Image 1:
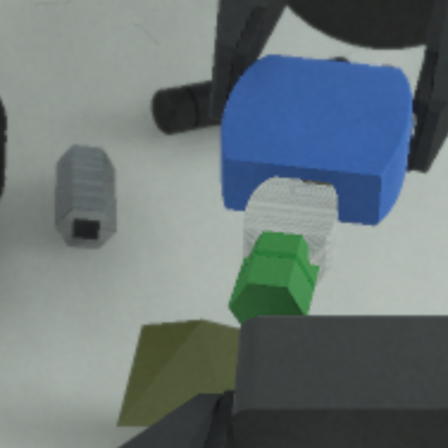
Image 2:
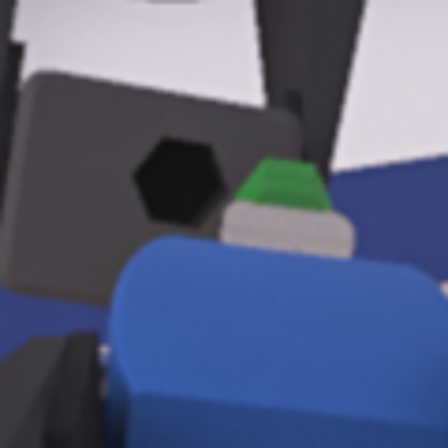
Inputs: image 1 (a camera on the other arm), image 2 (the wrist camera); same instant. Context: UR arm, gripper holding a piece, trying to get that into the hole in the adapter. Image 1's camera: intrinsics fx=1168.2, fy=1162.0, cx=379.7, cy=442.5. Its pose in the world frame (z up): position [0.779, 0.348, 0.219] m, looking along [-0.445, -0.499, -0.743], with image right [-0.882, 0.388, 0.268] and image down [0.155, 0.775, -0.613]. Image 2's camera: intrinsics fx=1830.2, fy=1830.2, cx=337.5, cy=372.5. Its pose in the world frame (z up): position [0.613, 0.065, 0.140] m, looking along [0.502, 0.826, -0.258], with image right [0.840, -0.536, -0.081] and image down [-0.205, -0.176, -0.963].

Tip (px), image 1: (267, 312)
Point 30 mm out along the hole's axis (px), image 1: (351, 201)

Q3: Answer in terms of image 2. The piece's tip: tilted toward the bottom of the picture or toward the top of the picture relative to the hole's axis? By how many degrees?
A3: 13 degrees up

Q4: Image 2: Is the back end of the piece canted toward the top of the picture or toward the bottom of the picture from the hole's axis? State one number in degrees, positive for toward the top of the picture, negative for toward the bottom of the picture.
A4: -13
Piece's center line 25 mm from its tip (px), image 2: (284, 269)

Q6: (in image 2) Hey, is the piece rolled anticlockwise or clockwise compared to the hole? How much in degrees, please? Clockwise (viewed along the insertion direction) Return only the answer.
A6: 3 degrees anticlockwise

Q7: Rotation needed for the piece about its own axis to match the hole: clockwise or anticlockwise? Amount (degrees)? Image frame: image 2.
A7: 3 degrees clockwise
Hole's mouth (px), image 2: (180, 183)
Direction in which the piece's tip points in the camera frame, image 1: [-0.10, 0.66, -0.74]
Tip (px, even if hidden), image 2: (284, 201)

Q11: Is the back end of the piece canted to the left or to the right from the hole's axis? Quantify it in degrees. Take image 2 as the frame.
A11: 8 degrees left

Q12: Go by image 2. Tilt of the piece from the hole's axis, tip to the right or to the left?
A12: Right
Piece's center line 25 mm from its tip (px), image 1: (294, 219)
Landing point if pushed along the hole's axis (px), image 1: (264, 357)

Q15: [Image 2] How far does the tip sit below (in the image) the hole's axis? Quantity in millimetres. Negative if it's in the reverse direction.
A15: 1.8

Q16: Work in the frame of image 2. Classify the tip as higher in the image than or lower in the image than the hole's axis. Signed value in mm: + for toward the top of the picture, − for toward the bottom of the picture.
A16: -1.8
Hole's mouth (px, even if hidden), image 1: (348, 358)
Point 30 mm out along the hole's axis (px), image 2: (205, 196)

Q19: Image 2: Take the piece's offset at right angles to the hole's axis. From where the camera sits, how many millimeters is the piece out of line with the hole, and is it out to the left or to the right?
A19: 11.3 mm, to the right

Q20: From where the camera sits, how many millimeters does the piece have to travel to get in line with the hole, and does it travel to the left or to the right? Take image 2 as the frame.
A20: 11.3 mm, to the left
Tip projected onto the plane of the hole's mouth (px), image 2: (274, 197)
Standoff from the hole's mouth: 8.0 mm
